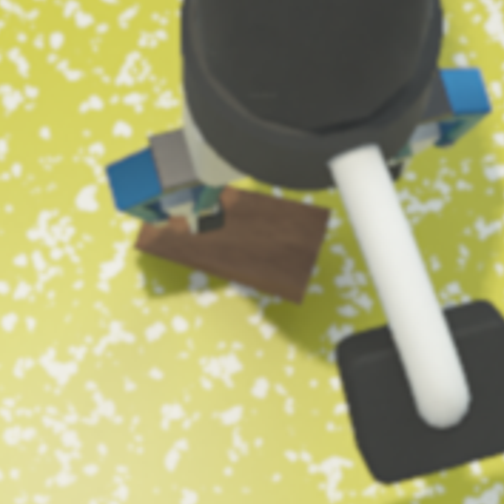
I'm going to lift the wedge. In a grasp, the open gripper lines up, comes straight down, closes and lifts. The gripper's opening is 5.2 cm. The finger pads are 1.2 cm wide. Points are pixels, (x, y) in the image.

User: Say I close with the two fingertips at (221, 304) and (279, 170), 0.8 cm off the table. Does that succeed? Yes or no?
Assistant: Yes
